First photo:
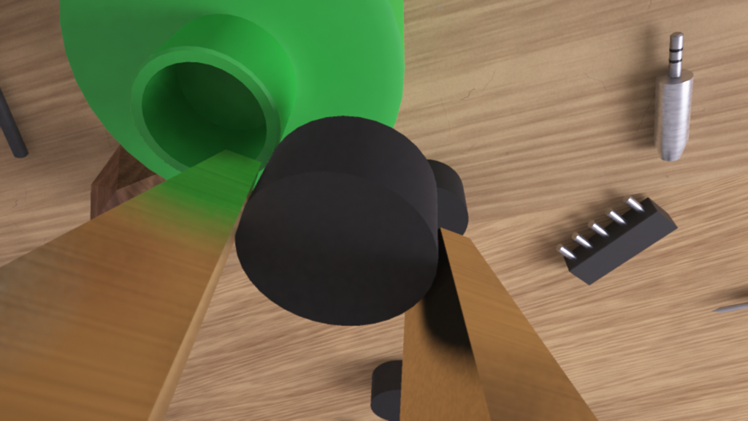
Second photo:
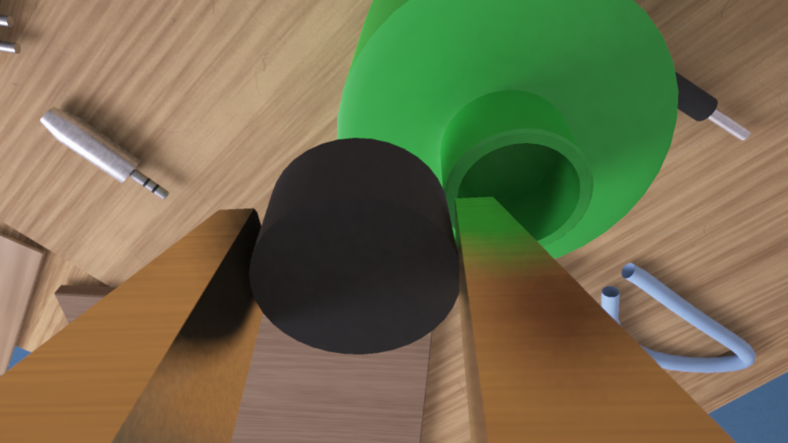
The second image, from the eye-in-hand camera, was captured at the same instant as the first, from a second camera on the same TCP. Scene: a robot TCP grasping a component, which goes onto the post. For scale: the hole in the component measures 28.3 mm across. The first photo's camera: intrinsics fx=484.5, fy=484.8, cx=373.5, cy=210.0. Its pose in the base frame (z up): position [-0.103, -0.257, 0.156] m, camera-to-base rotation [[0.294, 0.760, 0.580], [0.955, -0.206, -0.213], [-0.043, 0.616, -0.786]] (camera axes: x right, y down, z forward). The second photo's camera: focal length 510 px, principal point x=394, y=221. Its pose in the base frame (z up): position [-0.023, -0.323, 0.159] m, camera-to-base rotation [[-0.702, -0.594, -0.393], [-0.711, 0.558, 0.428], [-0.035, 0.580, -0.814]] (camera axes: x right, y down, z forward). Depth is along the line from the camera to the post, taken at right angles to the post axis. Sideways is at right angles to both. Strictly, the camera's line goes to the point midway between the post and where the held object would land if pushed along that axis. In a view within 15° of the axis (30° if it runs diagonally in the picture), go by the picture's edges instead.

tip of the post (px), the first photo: x=205, y=122
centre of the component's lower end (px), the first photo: x=350, y=193
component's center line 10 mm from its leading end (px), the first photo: x=342, y=227
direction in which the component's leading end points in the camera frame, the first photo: [0.10, -0.59, 0.80]
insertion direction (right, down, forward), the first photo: [0.04, -0.62, 0.79]
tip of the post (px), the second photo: x=517, y=197
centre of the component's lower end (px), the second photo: x=359, y=217
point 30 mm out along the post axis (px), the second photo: x=553, y=317
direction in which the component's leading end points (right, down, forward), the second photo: [-0.03, -0.58, 0.82]
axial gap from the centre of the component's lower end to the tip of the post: 4.7 mm
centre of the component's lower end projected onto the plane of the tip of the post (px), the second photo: x=361, y=202
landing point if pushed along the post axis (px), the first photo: x=352, y=179
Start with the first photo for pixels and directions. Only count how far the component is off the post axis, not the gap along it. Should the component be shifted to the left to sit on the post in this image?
Yes
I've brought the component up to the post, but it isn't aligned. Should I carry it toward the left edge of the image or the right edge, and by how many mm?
The left edge, 28.8 mm
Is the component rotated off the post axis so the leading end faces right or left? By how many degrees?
3.6° right
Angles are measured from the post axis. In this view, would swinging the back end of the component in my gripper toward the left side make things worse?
Yes
